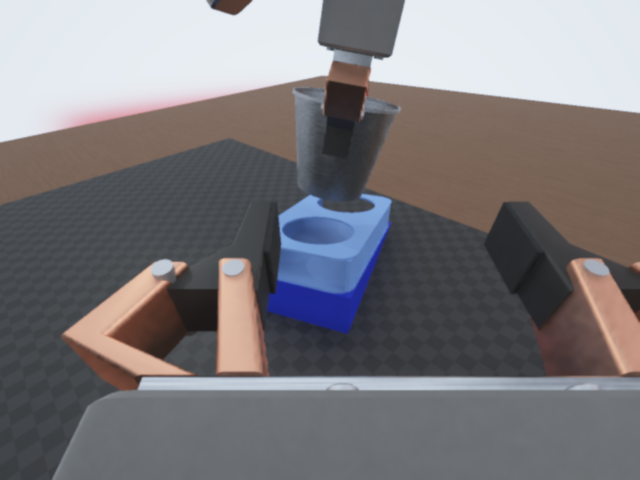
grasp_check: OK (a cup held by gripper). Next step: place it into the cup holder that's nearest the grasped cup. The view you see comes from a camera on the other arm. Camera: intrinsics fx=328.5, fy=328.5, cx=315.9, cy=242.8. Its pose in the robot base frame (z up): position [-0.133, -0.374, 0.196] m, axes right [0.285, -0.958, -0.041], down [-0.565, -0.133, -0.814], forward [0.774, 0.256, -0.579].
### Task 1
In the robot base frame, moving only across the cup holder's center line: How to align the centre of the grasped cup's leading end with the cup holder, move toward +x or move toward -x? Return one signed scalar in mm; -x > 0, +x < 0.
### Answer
+6.8

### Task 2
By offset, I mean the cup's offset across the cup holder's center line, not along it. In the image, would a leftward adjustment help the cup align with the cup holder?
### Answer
Yes

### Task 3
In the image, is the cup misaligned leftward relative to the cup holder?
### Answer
No

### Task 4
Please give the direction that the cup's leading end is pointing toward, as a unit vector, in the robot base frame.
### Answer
[-0.13, 0.17, -0.98]

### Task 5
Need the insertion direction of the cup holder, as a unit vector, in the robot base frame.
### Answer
[-0.20, 0.02, -0.98]

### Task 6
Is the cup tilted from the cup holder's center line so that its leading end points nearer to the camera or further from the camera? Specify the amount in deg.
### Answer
6° further

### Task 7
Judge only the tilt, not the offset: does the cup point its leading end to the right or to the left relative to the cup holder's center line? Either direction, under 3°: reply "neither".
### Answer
Left

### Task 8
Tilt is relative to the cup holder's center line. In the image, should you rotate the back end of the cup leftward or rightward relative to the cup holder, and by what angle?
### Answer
Leftward, 7°

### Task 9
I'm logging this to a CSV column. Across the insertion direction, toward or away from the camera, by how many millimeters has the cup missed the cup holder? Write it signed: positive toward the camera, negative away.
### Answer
-5.1

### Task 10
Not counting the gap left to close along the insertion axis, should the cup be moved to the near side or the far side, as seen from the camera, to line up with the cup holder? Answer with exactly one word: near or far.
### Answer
near

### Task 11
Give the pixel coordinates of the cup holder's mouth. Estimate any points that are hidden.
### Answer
[318, 229]

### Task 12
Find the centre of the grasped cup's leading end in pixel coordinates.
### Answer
[329, 187]

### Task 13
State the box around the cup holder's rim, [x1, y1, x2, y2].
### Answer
[282, 216, 354, 244]

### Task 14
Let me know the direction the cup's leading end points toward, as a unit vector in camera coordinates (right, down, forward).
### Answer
[-0.16, 0.85, 0.51]

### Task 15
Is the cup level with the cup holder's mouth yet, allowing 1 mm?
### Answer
No

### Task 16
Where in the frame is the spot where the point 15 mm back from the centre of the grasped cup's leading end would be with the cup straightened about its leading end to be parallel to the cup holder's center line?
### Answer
[330, 168]

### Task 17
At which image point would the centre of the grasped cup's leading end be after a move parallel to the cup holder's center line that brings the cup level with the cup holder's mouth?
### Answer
[327, 227]
